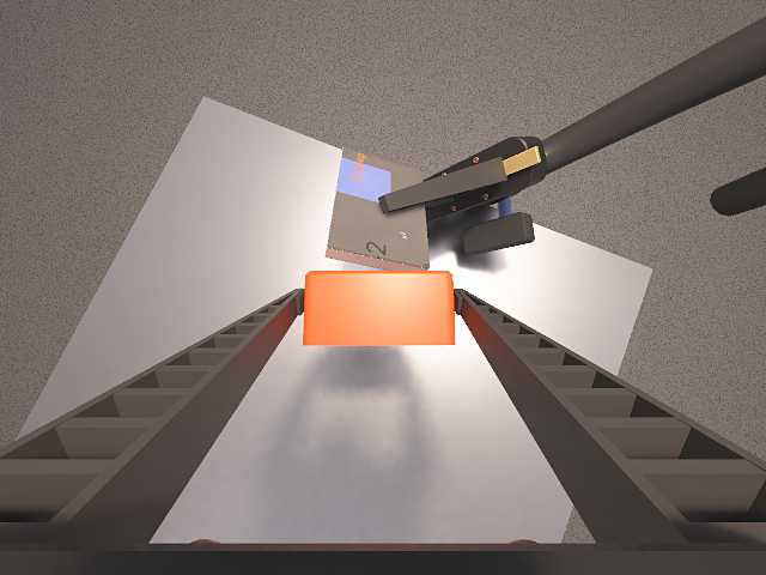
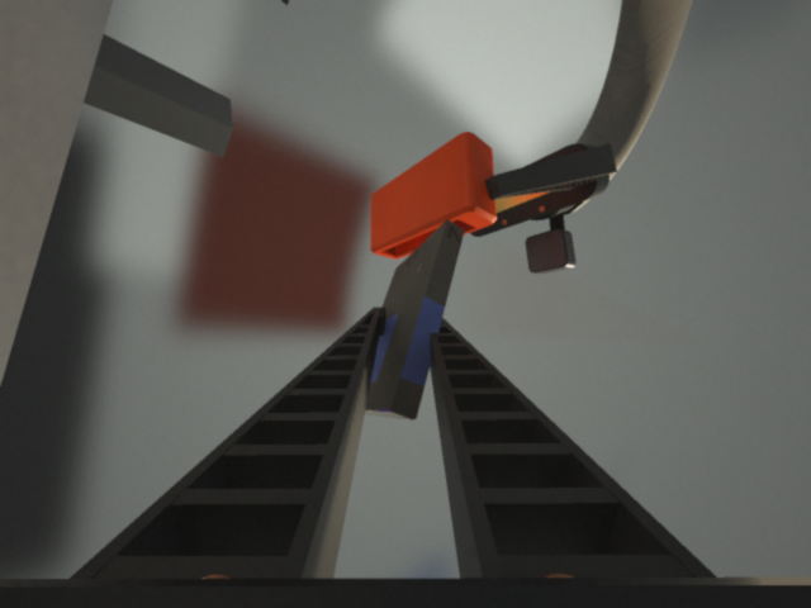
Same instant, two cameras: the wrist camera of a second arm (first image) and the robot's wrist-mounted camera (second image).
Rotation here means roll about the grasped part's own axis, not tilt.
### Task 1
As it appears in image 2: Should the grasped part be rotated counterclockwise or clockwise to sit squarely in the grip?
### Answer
counterclockwise
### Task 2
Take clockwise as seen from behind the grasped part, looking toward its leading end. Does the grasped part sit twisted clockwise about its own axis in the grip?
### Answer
yes
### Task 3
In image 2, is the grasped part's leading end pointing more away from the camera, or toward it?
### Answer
away
